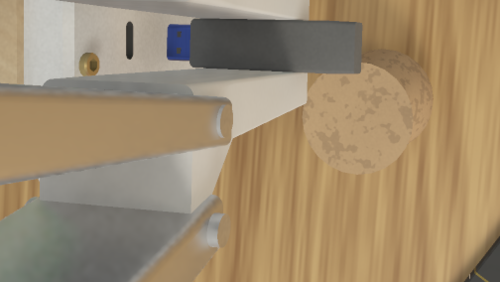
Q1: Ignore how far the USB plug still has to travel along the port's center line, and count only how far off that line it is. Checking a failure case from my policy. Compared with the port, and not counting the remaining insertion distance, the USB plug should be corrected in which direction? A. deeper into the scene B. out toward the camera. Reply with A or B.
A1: A
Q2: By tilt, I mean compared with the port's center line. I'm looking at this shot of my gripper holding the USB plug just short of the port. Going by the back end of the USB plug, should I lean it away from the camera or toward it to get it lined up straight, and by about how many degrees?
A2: Away from the camera, 5°
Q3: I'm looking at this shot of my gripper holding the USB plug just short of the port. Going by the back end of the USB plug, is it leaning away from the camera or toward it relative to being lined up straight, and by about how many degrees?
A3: Toward the camera, 5°
